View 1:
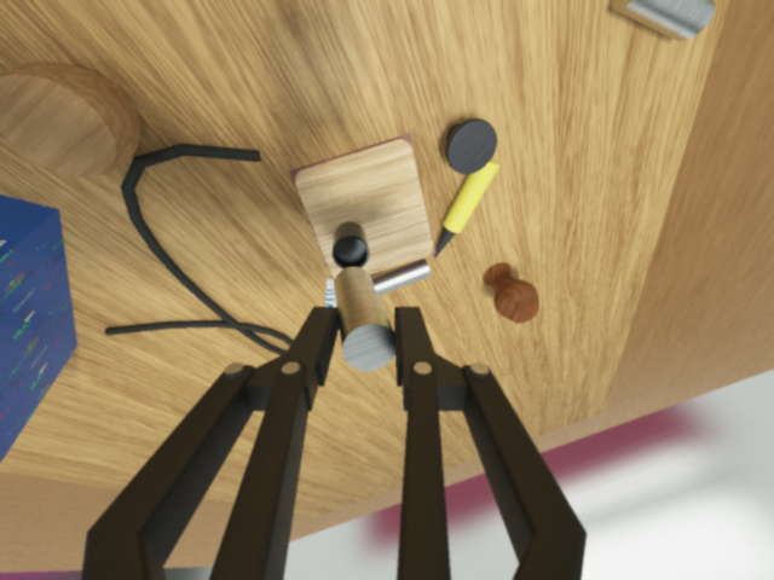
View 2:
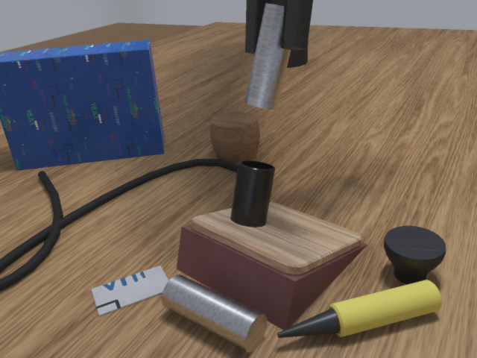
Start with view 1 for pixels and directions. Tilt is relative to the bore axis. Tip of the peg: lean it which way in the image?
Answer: Right

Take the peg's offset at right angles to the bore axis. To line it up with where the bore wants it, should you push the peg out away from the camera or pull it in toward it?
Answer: Pull in

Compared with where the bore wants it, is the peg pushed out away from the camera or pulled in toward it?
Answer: Pushed out

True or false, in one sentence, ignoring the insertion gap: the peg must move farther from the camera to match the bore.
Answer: False, it must not move farther from the camera.
